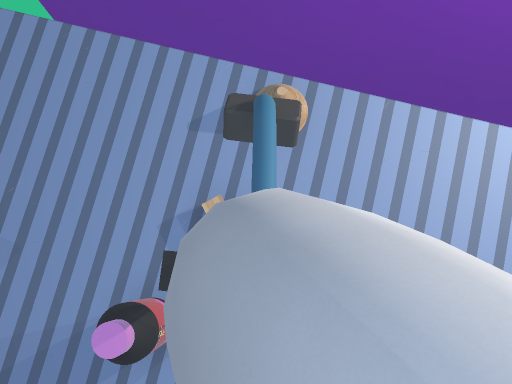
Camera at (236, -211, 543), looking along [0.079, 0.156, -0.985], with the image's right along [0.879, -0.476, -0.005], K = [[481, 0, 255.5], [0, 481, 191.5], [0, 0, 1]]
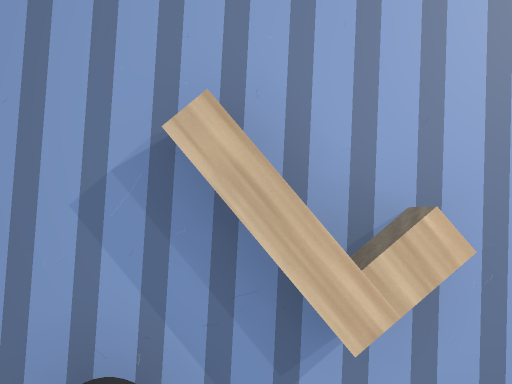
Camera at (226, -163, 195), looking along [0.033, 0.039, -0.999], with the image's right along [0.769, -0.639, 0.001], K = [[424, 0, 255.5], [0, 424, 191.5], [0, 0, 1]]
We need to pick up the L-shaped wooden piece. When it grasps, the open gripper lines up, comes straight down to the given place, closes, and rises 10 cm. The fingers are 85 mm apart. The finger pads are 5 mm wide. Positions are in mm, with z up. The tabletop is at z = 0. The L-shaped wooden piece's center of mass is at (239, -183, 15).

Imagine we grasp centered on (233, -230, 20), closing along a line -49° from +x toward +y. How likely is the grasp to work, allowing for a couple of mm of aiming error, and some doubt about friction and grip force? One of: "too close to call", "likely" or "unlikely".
unlikely
